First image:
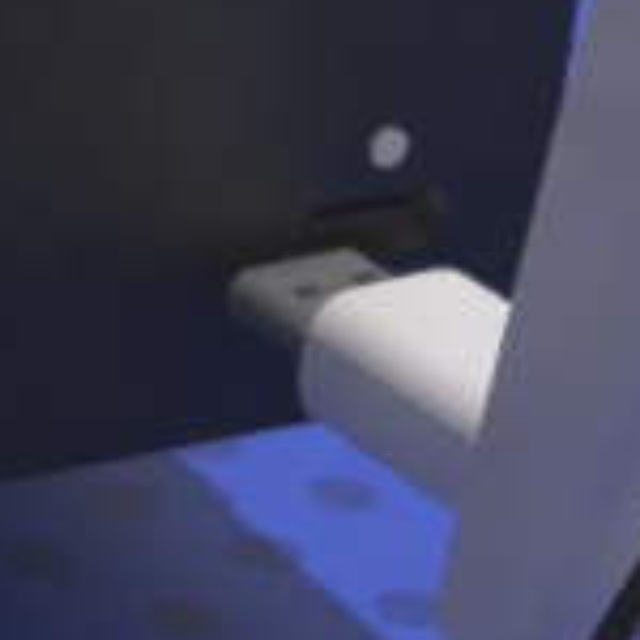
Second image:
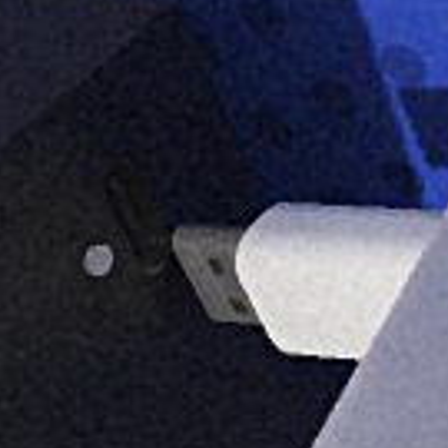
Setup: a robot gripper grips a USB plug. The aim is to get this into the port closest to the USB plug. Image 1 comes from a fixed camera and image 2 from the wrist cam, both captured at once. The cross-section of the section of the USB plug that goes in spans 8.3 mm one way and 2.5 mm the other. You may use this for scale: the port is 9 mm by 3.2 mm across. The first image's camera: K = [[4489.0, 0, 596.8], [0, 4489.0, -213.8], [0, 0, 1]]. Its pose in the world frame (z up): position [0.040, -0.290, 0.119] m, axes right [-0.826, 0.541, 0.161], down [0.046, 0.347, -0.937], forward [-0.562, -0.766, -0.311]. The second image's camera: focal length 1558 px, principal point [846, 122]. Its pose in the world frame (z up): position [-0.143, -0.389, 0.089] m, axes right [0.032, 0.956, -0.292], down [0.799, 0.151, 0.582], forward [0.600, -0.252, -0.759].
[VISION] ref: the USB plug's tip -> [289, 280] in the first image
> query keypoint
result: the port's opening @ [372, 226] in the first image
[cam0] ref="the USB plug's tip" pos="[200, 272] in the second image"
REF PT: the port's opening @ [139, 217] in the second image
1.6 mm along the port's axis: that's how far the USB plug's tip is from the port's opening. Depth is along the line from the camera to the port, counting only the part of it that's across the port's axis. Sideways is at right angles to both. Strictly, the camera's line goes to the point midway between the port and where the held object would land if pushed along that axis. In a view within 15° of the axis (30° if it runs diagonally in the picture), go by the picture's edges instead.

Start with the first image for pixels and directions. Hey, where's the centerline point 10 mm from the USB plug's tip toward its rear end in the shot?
[419, 366]

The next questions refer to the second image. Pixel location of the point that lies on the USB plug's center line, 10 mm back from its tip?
[317, 280]

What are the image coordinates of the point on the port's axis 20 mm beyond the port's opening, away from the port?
[394, 251]

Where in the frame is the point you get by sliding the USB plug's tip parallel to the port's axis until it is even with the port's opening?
[181, 269]

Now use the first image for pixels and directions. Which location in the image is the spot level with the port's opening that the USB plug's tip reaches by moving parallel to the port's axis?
[272, 266]

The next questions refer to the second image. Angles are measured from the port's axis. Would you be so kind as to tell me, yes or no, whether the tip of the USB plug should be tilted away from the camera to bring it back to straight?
No

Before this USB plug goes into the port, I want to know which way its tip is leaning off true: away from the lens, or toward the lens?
Away from the lens

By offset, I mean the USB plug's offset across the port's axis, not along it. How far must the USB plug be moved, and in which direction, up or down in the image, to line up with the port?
3.1 mm up

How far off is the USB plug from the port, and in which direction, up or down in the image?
3.1 mm down

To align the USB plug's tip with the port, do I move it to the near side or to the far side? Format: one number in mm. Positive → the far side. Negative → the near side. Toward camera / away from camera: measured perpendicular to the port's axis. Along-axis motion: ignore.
-5.2

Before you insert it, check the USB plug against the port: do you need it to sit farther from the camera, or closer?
Closer

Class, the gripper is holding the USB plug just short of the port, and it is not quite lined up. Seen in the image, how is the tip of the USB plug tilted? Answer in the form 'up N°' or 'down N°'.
down 3°

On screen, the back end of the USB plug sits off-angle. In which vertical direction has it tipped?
Up

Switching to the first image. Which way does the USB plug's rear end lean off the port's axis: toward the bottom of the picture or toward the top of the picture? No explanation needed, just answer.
up

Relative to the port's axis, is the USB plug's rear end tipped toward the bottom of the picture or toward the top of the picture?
up
